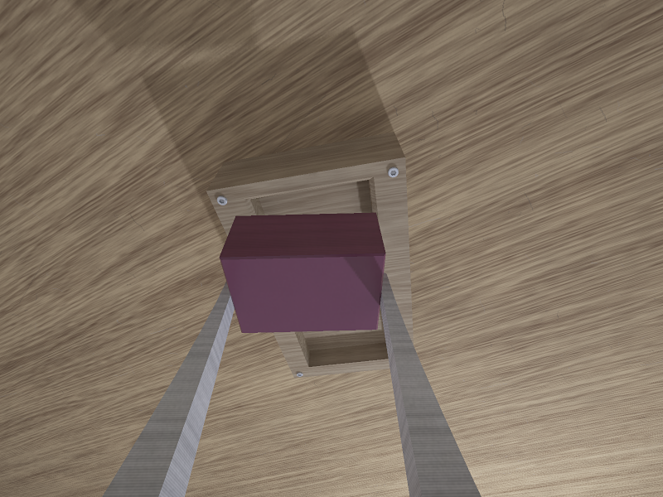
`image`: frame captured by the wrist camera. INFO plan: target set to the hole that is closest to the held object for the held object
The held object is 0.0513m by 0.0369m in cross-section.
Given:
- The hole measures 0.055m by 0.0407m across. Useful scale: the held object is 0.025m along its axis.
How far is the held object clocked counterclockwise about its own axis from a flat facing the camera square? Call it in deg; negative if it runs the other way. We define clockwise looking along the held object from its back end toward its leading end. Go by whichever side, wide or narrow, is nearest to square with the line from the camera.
6

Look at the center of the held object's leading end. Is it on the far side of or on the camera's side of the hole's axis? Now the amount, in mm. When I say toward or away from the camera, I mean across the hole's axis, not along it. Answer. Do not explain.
Camera's side, 7.9 mm

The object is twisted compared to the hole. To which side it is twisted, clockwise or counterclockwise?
Clockwise

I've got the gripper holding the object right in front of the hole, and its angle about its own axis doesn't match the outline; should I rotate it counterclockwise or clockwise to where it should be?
Rotate it 9° counterclockwise.

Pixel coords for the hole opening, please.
[317, 228]

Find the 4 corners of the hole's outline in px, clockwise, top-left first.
[249, 201], [369, 181], [378, 252], [274, 266]

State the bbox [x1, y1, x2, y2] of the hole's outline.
[249, 181, 378, 266]

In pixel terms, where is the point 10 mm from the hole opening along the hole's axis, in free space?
[316, 240]

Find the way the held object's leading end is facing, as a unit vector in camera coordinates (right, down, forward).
[-0.02, -0.61, 0.79]

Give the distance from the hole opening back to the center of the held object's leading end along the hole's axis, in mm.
28.5 mm

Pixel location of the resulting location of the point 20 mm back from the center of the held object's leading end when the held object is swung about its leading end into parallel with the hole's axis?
[306, 288]

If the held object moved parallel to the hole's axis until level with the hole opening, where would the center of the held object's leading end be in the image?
[312, 214]

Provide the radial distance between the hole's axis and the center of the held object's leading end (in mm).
8.4 mm
